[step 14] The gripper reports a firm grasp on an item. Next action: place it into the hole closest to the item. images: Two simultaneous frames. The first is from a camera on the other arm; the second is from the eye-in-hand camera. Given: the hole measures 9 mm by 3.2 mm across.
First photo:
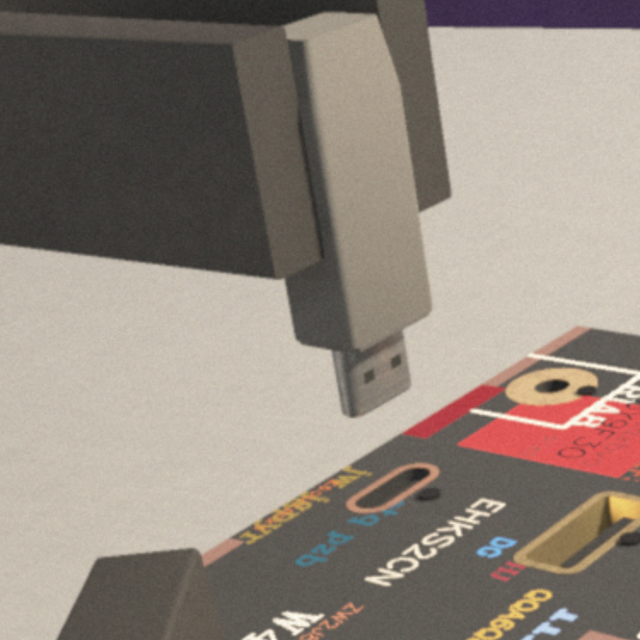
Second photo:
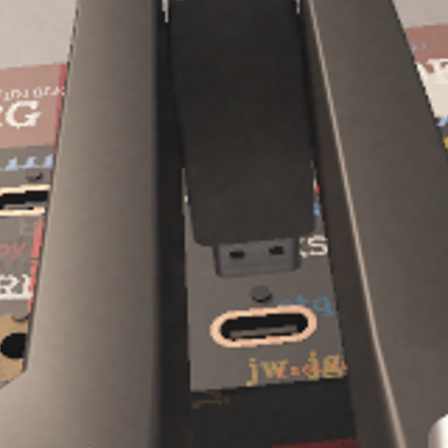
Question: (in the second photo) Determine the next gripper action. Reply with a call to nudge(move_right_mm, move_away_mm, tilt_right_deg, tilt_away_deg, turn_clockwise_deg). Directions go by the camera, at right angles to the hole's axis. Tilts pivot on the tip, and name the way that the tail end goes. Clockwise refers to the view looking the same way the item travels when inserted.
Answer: nudge(0.0, 0.1, 0, 0, 0)
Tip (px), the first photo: (377, 401)
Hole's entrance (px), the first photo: (393, 488)
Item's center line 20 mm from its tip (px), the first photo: (342, 187)
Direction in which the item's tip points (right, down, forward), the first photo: [0.09, 0.91, 0.41]
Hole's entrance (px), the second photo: (263, 326)
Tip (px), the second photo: (258, 267)
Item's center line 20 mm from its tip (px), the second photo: (241, 107)
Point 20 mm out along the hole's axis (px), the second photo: (249, 181)
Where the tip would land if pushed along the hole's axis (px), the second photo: (264, 327)
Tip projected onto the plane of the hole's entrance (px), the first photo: (392, 488)
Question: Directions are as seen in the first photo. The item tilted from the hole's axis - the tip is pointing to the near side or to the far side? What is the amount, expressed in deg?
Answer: 0°
